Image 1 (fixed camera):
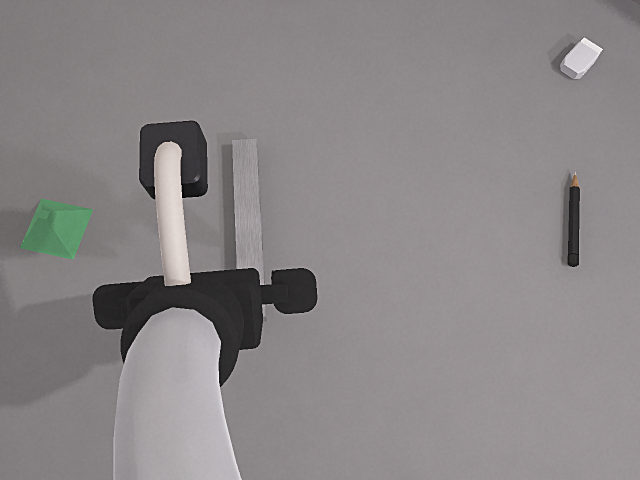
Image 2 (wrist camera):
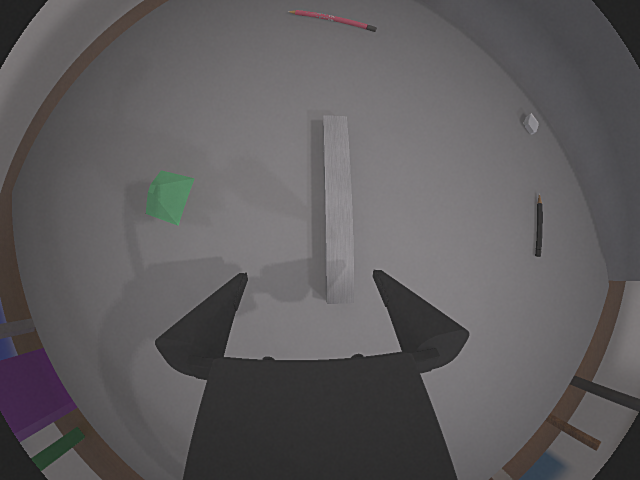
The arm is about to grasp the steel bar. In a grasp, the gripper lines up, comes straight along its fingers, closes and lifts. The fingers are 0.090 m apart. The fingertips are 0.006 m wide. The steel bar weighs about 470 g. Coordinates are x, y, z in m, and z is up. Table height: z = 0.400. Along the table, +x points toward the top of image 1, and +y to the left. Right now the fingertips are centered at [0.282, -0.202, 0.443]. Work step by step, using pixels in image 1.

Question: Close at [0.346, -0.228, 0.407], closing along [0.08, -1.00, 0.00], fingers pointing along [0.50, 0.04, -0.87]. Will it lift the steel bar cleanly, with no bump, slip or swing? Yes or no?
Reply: Open fingertips: [206, 227] and [305, 221]
Their height above the table: 0.007 m
Way in: clear.
The fingers overlap it by 0.012 m from their tips.
Width at the pads: 0.022 m
Once gripped, the pads press on it head-on.
Weight: about 470 g
Center of mass: [248, 226]
The pads can hold that.
Answer: Yes
